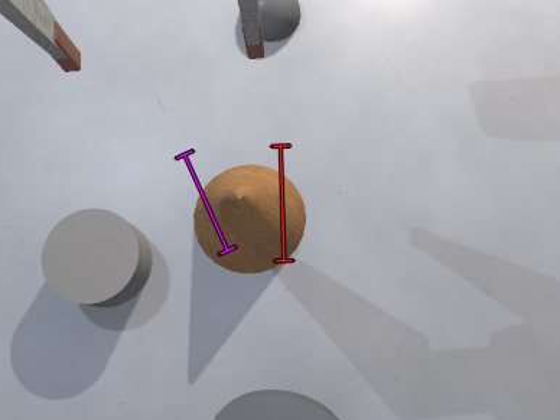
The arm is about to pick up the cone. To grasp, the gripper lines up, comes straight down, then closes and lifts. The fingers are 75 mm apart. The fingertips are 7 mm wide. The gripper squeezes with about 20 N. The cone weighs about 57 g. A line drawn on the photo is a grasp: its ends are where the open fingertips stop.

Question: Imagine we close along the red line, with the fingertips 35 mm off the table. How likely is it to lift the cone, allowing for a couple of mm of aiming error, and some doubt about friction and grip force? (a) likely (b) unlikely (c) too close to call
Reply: b
